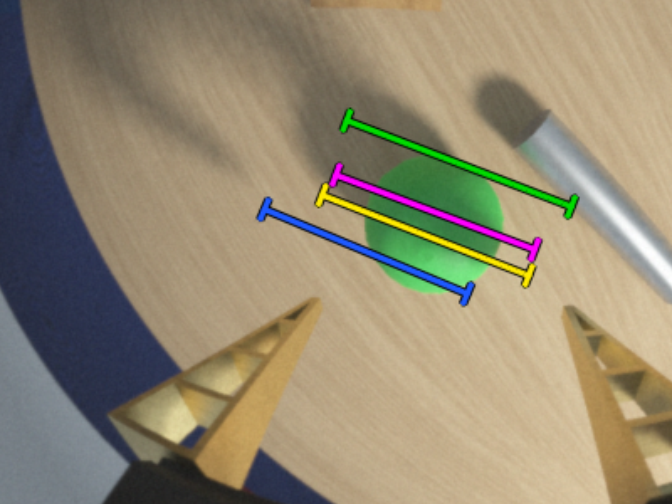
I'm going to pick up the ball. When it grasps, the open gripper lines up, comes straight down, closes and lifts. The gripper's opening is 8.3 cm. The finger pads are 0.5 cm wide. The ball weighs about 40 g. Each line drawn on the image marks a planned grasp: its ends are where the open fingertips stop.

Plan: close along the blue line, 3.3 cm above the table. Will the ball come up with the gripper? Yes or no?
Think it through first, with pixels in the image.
Open fingertips: (264, 209) and (467, 293)
Way in: clear.
The fingers overlap it by 1.2 cm from their tips.
They only catch its edge, so the first finger pushes it aside.
Answer: No
